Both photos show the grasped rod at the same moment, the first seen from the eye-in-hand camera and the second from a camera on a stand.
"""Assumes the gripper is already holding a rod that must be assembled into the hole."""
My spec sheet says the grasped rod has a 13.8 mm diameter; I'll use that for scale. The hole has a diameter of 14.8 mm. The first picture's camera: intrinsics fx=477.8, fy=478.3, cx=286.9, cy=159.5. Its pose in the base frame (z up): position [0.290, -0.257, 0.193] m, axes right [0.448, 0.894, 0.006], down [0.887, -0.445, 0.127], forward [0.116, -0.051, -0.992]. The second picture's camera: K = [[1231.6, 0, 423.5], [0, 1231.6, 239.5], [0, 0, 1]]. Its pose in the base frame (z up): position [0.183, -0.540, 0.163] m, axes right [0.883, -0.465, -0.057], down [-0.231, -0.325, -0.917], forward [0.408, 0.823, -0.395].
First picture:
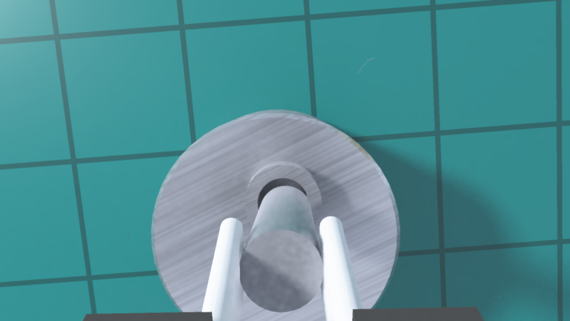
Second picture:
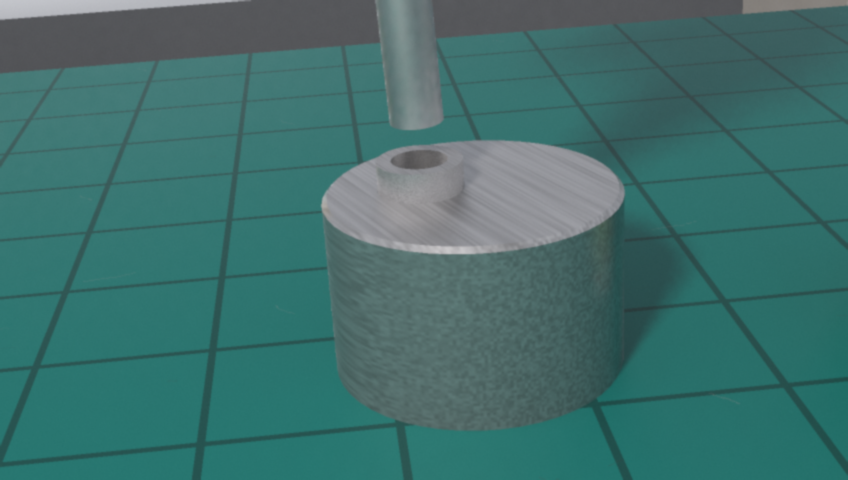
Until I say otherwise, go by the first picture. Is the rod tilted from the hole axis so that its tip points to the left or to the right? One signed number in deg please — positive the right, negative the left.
1
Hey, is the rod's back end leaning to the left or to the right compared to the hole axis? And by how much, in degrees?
Left, 1 deg
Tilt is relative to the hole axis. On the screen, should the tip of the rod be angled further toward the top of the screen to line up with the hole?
Yes
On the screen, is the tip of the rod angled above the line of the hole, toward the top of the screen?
No
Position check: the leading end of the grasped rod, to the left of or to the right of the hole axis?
Right
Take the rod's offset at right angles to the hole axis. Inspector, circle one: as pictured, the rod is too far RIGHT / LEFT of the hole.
Right
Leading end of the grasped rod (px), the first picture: (285, 211)
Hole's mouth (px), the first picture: (282, 203)
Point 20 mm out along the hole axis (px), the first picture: (282, 220)
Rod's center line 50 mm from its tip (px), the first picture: (281, 268)
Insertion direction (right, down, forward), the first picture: [-0.01, -0.13, 0.99]
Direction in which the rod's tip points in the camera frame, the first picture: [0.01, -0.08, 1.00]
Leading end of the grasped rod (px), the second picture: (416, 120)
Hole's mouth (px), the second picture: (419, 159)
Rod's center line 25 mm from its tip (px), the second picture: (406, 24)
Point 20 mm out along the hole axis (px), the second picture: (414, 84)
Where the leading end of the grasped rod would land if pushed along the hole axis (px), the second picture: (419, 158)
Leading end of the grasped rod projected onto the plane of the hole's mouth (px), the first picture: (285, 203)
